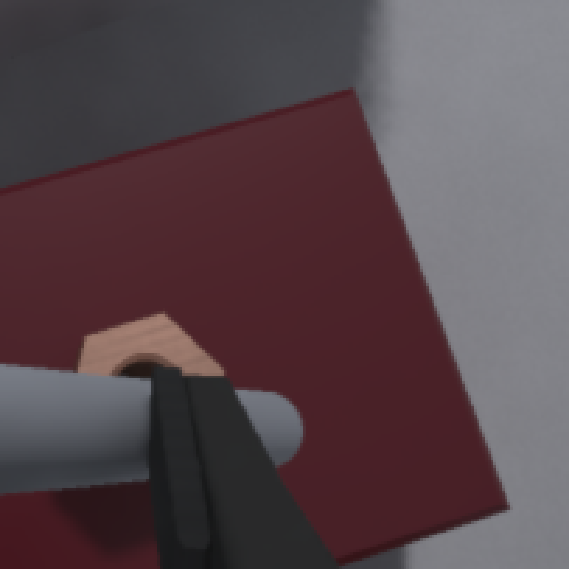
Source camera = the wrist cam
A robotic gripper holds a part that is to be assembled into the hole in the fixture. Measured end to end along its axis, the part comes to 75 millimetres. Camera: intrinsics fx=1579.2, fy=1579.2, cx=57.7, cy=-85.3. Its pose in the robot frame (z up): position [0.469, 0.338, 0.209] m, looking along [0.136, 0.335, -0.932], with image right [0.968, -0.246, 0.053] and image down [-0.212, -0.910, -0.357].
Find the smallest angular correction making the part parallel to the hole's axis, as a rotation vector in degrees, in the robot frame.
[3, 22, 0]
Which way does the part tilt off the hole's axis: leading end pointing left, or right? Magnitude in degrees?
right, 22 degrees
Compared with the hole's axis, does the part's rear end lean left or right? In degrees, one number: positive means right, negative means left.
-22
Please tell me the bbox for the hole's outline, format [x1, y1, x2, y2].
[112, 359, 180, 431]
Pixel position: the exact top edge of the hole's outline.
(145, 359)
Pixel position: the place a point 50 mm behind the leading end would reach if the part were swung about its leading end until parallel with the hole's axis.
(414, 384)
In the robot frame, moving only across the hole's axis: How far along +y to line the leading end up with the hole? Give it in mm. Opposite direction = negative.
6
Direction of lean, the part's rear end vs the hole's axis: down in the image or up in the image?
down
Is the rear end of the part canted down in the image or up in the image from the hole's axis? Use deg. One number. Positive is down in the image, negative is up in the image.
3
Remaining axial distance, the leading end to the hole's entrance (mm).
Hard to tell when looking along the axis: about 1 to 18 mm. A look from the side would help.
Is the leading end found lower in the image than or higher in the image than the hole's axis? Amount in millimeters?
lower, 4 mm
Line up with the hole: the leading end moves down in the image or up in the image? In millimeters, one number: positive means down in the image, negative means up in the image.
-4
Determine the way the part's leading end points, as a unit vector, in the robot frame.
[0.38, -0.05, -0.92]
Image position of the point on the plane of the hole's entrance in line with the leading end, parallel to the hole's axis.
(249, 435)
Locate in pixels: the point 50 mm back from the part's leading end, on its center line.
(91, 429)
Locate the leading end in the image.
(266, 429)
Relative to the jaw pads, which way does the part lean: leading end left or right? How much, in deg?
right, 21 degrees
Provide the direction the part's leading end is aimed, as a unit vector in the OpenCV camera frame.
[0.33, 0.29, 0.90]
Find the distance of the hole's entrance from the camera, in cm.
15.7 cm
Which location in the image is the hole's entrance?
(146, 395)
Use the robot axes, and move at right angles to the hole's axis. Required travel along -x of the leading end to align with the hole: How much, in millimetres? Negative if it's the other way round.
9
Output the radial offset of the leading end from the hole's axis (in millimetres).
10 mm
